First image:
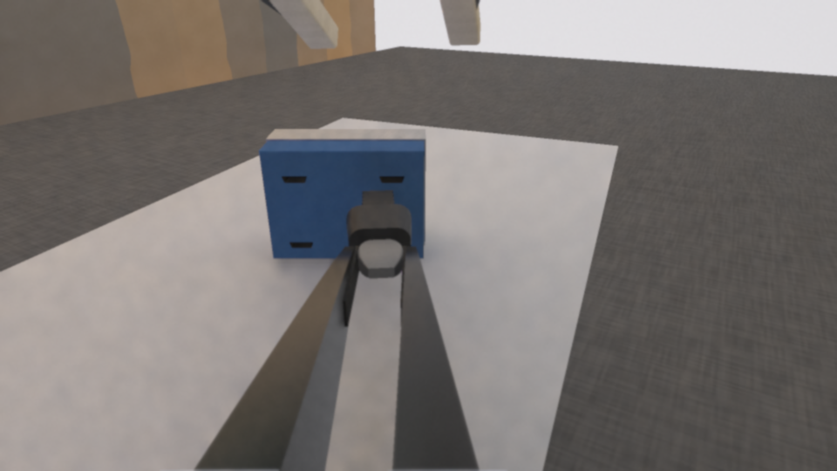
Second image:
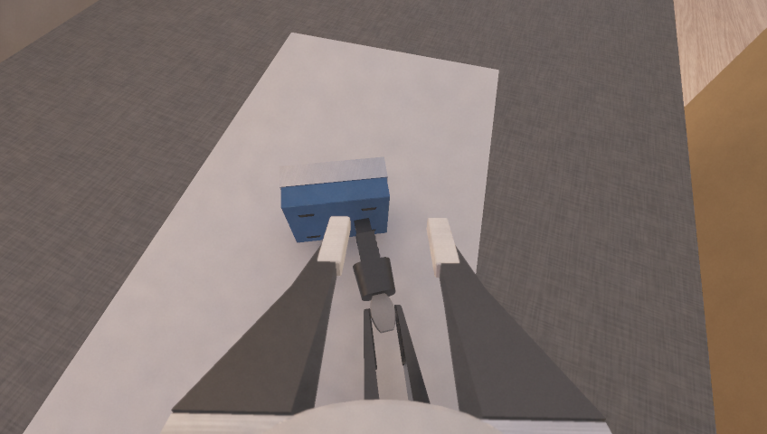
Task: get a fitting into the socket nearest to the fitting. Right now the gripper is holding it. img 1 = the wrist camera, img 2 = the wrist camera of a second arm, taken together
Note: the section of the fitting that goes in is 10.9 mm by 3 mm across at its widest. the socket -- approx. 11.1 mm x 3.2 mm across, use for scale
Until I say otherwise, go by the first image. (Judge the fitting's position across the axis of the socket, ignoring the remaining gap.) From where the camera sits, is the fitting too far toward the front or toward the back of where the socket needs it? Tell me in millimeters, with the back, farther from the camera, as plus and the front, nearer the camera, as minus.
+5.6 mm

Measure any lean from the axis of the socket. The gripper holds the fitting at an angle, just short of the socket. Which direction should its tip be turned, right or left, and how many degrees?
Right, 4 degrees

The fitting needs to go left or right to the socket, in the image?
Right

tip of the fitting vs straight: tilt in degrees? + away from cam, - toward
+4°

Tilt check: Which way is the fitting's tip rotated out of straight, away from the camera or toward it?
The tip is rotated 4° away from the camera.

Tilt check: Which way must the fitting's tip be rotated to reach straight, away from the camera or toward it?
The tip must be rotated 4° toward the camera.
